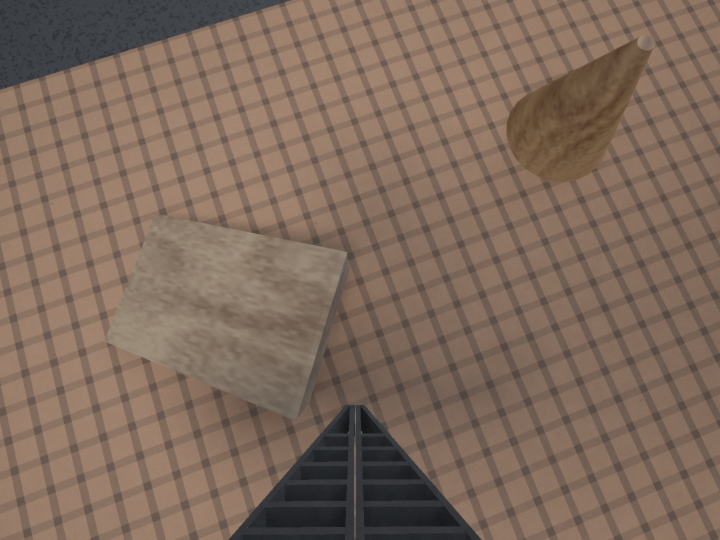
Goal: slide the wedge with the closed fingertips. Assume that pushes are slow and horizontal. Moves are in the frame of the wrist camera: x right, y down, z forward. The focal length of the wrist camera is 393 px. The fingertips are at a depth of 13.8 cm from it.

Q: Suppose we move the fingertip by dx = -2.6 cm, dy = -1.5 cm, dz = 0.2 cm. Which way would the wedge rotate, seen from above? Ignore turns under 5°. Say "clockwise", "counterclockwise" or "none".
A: clockwise

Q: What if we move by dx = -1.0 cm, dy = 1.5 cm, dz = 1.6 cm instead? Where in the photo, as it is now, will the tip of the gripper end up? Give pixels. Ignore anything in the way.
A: (329, 438)
